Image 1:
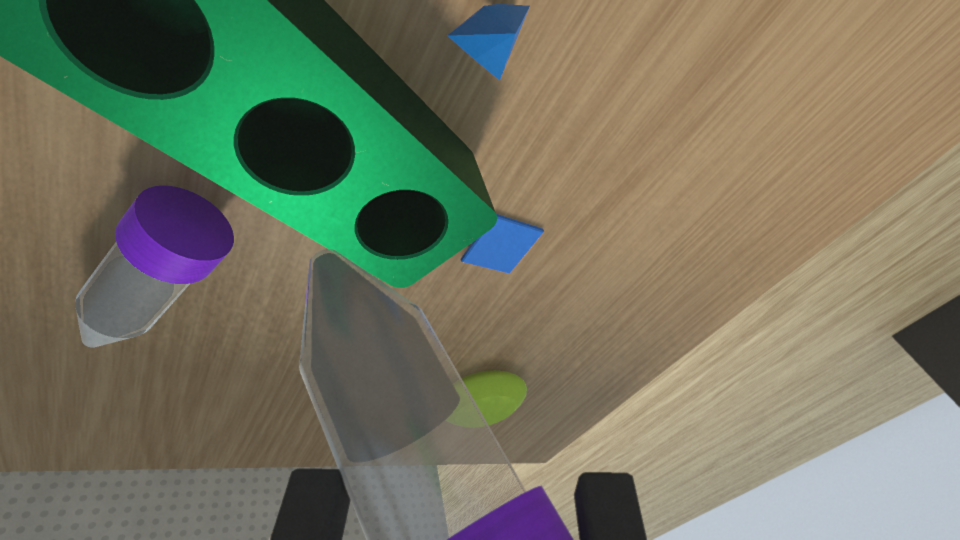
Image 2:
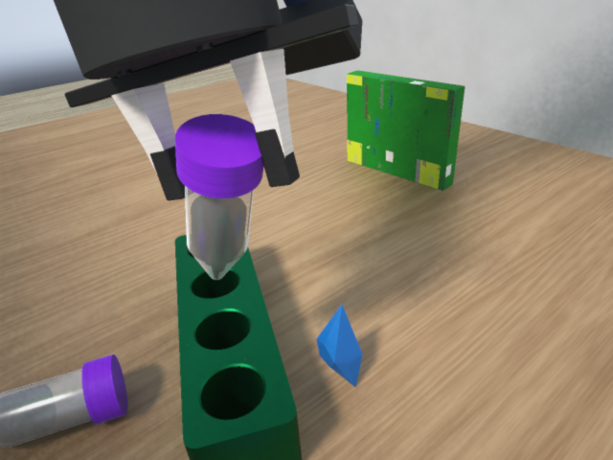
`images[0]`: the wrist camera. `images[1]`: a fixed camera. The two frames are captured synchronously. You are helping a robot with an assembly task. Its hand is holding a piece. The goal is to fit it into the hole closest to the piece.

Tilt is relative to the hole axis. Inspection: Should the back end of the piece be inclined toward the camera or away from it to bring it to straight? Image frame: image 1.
The back end should be inclined 4.1° toward the camera.
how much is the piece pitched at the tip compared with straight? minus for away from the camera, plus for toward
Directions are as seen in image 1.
+4.1°
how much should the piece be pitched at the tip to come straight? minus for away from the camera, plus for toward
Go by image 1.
-4.1°
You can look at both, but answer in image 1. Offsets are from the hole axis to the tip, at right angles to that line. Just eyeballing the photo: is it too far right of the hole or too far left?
It's too far right.
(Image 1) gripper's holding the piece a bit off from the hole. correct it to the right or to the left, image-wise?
to the left
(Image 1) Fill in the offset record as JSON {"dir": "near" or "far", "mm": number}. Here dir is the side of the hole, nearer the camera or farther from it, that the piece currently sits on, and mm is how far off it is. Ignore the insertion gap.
{"dir": "far", "mm": 1.6}
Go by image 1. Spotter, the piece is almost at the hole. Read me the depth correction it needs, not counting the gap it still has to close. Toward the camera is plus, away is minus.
+1.6 mm
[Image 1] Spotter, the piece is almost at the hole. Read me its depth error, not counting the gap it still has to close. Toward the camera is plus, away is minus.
-1.6 mm
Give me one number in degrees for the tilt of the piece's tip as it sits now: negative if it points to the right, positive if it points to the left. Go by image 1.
+18.7°
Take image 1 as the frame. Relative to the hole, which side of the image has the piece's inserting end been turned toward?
Left
